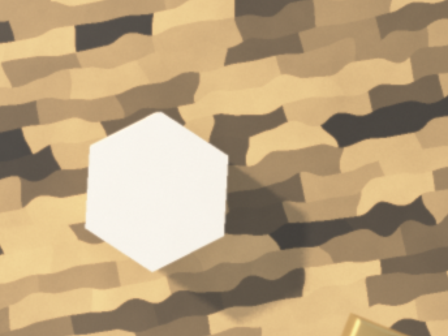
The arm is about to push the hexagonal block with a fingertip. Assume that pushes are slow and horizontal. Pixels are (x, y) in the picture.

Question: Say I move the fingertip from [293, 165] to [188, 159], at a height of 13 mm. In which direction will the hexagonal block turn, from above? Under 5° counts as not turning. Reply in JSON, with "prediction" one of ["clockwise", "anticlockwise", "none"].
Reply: {"prediction": "anticlockwise"}
